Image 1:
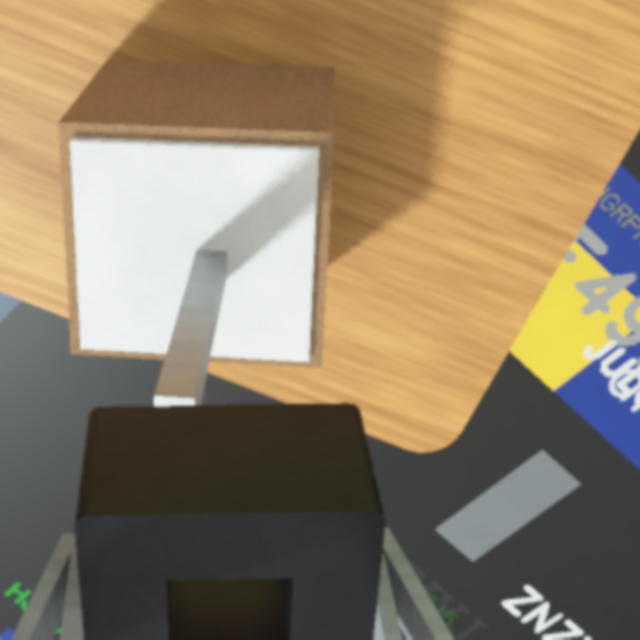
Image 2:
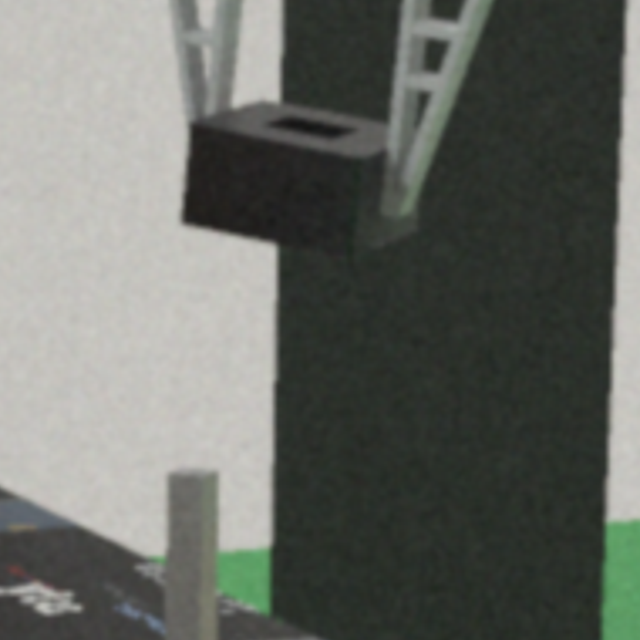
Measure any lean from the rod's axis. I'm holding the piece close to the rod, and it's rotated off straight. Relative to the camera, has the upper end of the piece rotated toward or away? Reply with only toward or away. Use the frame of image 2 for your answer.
toward

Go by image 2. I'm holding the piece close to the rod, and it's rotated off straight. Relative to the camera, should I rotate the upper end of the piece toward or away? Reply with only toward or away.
away

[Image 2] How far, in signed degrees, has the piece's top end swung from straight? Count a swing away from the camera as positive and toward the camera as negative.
-8°

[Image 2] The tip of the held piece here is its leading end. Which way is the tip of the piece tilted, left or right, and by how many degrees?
Left, 5 degrees

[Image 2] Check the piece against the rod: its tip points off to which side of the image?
Left

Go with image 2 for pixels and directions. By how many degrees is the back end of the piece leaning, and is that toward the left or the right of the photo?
5°, toward the right.

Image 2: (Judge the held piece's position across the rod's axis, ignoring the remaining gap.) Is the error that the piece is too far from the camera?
Yes

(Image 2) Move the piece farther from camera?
No

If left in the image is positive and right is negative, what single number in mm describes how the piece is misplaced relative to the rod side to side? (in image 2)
-21.1 mm
